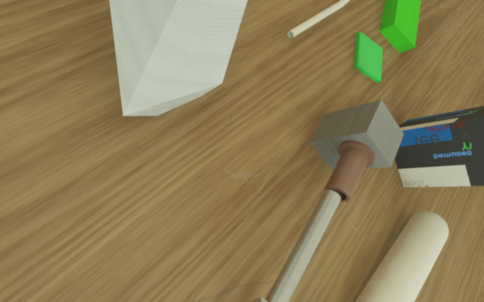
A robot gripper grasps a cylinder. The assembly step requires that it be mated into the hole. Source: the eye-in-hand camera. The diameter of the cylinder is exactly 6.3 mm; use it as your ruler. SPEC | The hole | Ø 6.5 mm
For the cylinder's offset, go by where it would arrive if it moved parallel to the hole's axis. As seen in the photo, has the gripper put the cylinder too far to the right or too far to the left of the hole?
It has put it too far to the left.
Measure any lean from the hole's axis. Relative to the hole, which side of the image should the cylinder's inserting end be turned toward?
Left
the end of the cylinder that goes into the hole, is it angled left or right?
right
